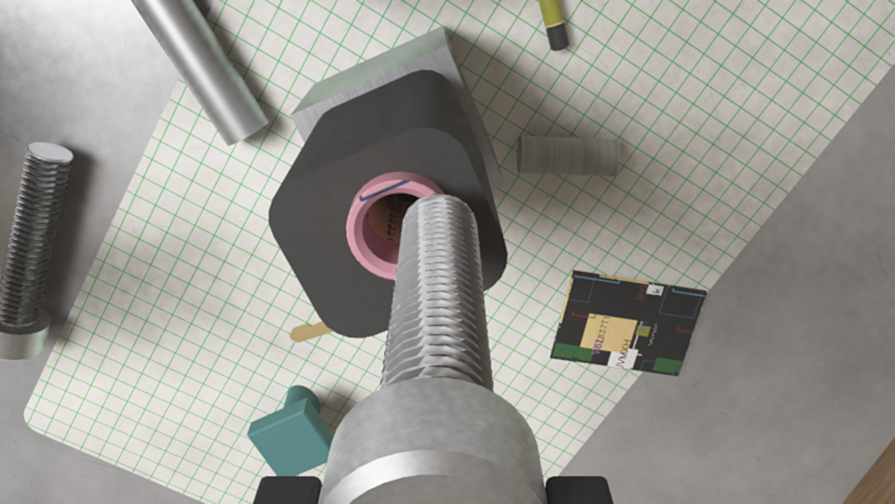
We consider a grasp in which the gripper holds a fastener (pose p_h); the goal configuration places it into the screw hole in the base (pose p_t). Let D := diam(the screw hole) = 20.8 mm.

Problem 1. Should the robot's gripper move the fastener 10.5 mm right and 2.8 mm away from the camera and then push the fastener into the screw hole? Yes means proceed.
No. That move goes the wrong way. Shift the fastener 10.5 mm left and 2.8 mm away from the camera. Then guide it straight in.
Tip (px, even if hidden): (440, 227)
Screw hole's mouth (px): (400, 232)
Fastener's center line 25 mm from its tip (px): (439, 269)
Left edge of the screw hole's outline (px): (361, 231)
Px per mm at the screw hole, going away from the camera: 3.5
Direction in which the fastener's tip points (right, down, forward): [0.00, -0.41, 0.91]
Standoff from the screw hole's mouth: 3.5 mm
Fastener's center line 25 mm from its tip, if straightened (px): (442, 267)
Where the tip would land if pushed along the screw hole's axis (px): (439, 223)
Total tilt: 2.0°
